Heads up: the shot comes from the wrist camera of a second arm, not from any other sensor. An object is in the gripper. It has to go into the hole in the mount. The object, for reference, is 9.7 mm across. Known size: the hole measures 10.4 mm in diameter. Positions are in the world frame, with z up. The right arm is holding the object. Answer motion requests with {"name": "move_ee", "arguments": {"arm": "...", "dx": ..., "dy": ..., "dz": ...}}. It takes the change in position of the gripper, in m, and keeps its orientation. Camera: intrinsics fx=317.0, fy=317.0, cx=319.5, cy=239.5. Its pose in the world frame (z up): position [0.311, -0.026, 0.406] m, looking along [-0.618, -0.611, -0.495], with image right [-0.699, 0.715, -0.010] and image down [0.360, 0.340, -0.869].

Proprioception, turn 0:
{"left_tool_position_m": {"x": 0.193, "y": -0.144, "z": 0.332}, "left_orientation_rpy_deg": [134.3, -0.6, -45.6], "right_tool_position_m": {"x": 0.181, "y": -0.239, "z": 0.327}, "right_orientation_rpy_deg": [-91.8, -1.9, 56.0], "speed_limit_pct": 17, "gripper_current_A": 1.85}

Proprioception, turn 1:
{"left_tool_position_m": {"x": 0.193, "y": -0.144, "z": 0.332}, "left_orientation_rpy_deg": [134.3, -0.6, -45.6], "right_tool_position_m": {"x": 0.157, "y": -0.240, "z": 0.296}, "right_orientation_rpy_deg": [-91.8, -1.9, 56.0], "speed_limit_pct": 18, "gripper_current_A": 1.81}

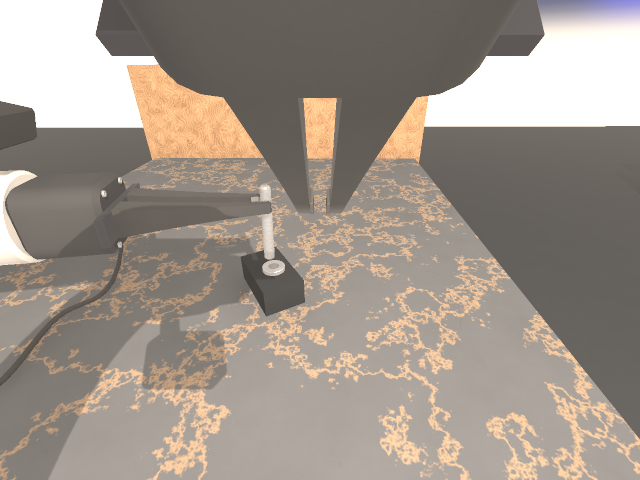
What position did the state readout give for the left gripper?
{"x": 0.193, "y": -0.144, "z": 0.332}
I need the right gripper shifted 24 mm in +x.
{"name": "move_ee", "arguments": {"arm": "right", "dx": 0.024, "dy": 0.000, "dz": 0.000}}
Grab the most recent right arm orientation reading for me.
[-91.8, -1.9, 56.0]
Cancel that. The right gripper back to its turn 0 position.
{"name": "move_ee", "arguments": {"arm": "right", "dx": 0.024, "dy": 0.001, "dz": 0.031}}
